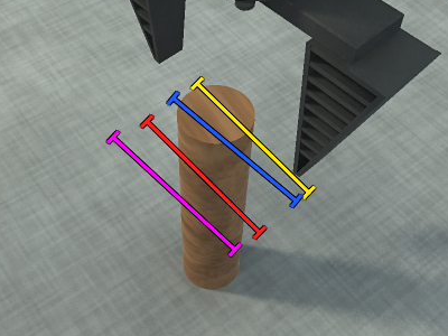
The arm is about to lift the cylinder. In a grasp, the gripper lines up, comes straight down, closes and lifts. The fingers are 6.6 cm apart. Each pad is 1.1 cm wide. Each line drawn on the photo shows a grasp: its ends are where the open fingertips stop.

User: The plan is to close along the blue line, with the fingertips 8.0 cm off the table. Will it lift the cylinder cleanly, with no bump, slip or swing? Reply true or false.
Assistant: true
